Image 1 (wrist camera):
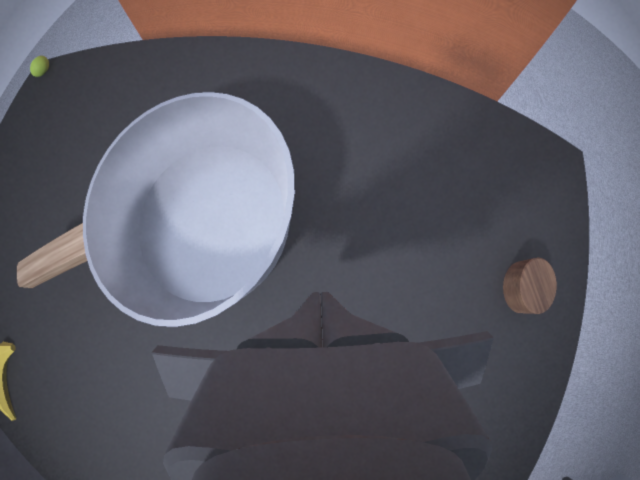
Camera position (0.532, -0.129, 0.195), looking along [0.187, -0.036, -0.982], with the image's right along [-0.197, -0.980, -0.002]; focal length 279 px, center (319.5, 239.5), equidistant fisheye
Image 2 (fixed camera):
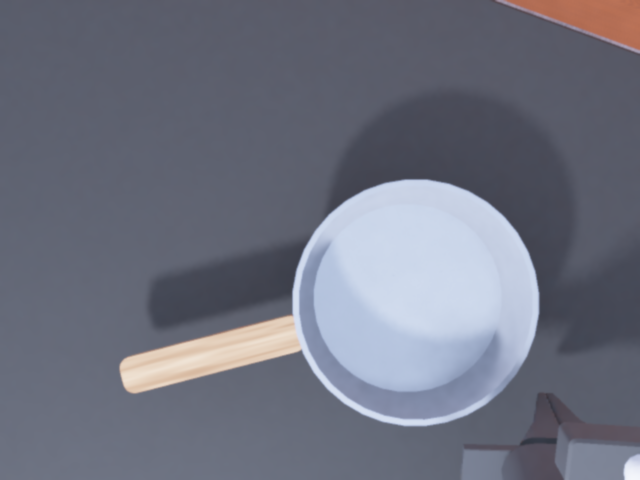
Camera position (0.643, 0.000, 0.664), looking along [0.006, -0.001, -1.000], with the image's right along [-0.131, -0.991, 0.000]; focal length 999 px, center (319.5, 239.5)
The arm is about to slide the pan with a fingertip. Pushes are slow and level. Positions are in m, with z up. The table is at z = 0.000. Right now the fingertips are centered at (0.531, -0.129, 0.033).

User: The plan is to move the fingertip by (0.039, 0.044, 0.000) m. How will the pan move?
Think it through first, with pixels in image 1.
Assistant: The push goes from (320, 295) to (237, 244).
In image 1, it goes mostly left.
The center of mass is at (186, 215). Projected to the push's height, it's at (179, 211).
The push's line passes through the center of mass.
Pushing left, through the center of mass, slides it with almost no turn.
Answer: It slides along with almost no turn.

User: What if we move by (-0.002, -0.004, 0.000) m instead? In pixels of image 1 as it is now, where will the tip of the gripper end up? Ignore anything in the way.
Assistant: (329, 298)

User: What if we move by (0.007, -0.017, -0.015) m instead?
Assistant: (343, 280)
